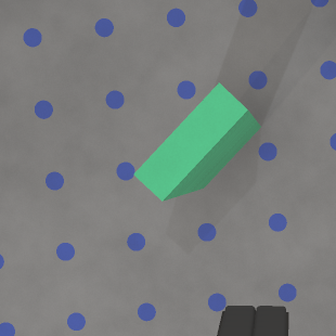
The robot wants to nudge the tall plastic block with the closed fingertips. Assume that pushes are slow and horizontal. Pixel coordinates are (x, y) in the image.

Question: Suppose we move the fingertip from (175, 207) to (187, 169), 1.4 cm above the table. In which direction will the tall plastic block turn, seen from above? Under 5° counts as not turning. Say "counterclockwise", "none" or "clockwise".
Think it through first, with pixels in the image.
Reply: In the image, it goes mostly up.
The center of mass is at (209, 146). Projected to the push's height, it's at (219, 148).
The push's line passes left of the center of mass.
Pushing up, left of the center of mass, turns it clockwise.
Answer: clockwise
